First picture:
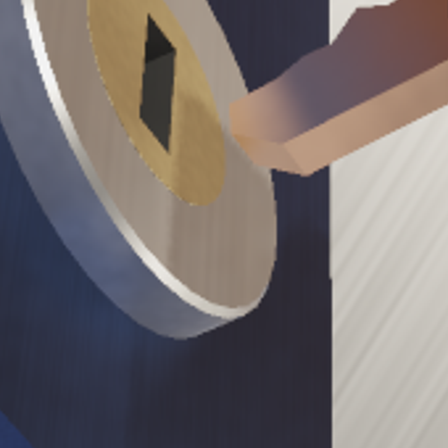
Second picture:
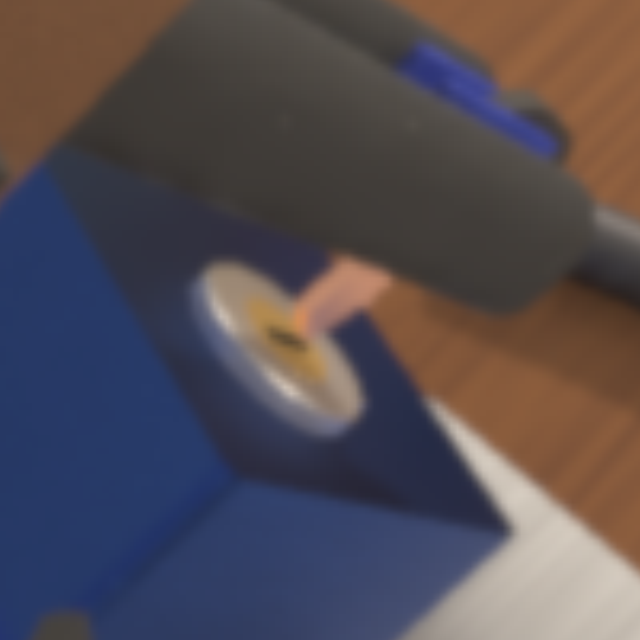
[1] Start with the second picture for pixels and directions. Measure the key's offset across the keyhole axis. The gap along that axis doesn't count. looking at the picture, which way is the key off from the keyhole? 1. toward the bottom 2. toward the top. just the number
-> 1
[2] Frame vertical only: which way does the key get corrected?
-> Toward the top
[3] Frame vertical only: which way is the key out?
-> Toward the bottom
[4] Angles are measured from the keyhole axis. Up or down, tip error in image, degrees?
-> Up 3°
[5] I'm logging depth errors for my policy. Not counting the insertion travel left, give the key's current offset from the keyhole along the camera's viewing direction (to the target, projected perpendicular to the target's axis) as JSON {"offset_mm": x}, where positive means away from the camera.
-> {"offset_mm": -4.5}
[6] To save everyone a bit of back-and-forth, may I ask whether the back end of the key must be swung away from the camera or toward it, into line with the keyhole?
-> Toward
